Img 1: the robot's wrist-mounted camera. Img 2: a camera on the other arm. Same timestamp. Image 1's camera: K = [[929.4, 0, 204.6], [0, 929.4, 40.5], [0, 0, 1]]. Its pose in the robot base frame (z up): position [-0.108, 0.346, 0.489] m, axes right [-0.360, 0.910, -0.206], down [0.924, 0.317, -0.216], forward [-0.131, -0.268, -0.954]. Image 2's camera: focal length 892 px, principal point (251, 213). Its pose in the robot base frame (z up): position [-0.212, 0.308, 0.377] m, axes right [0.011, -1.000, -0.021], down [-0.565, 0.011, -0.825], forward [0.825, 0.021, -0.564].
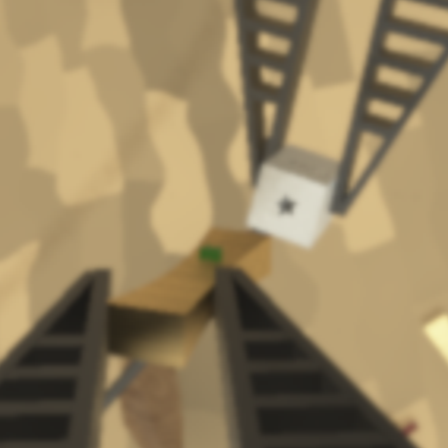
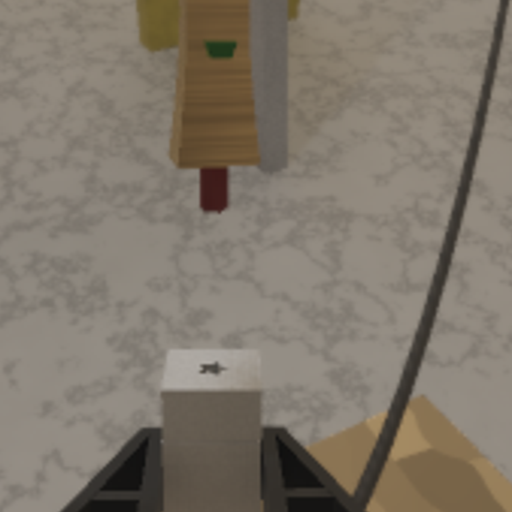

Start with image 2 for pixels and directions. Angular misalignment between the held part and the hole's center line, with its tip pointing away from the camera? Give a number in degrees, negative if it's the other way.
+3
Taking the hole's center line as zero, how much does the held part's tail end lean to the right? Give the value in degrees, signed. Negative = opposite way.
0
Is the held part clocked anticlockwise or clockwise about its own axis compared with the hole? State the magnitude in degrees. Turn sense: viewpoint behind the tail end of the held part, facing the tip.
Can't tell exactly from this view: somewhere between 21 deg clockwise and 19 deg anticlockwise. I'd look again from closer, or from another side.
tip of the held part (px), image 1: (251, 240)
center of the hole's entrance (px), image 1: (286, 206)
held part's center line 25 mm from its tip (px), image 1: (211, 275)
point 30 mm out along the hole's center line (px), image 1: (247, 246)
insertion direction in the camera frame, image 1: [0.34, -0.10, 0.94]
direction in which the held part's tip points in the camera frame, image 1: [0.33, -0.04, 0.94]
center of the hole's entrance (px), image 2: (212, 368)
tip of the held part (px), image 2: (213, 209)
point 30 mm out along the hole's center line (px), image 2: (212, 187)
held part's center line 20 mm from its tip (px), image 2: (213, 80)
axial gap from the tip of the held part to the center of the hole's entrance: 26.5 mm
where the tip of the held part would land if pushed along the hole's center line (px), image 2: (214, 368)
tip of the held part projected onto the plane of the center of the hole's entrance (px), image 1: (285, 205)
